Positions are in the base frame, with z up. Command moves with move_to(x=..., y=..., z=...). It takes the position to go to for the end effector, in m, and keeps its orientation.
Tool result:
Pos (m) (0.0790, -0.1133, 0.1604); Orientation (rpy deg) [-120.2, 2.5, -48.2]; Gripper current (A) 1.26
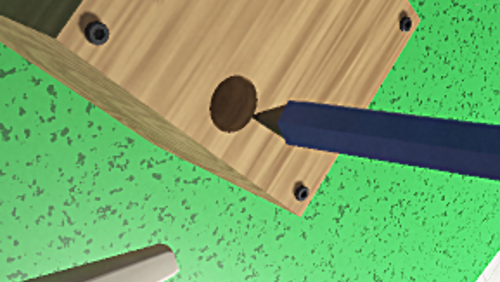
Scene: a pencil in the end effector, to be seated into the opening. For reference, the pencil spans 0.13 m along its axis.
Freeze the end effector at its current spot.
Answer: move_to(x=0.0790, y=-0.1133, z=0.1604)

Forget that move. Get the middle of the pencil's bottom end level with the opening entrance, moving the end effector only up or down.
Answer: move_to(x=0.0790, y=-0.1133, z=0.1457)
